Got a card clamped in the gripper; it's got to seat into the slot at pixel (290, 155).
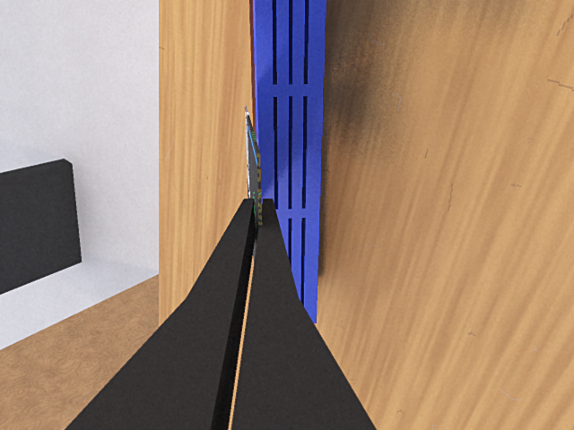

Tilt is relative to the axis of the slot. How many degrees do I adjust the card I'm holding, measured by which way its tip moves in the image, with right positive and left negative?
2°
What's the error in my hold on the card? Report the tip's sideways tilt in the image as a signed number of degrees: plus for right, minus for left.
-2°
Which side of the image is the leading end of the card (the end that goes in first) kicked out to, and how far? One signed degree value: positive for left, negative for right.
2°
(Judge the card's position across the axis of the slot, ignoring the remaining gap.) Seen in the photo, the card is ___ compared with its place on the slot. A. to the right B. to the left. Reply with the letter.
B
